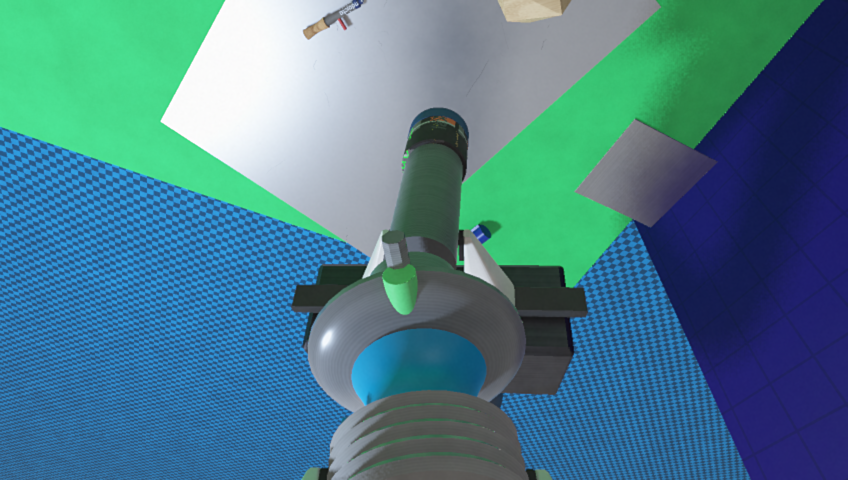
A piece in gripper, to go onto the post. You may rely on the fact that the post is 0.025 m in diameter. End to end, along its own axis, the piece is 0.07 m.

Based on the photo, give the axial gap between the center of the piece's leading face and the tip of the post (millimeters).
13.6
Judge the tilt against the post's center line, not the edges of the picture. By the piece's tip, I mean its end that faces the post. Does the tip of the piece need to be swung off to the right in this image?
Yes.
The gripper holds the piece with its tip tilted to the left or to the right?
The tip is tilted to the left.
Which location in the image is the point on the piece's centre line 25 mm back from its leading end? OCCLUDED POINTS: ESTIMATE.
(417, 348)
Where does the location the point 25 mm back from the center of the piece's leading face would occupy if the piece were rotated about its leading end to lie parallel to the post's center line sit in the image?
(402, 355)
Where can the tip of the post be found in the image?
(419, 264)
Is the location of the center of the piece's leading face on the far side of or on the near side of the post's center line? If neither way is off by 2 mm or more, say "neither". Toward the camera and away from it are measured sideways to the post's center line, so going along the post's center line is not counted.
Near side
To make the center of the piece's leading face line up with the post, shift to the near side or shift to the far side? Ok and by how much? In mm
2.5 mm to the far side
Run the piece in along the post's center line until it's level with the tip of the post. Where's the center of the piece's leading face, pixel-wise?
(417, 259)
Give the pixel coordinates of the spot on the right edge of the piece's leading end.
(458, 291)
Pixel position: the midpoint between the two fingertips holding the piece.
(427, 471)
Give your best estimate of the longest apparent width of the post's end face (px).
74
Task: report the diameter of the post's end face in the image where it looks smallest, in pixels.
53
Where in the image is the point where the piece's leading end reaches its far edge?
(408, 322)
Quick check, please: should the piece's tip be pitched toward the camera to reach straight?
Yes
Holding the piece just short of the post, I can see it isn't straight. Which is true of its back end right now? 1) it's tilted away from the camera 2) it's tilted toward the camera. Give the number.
2
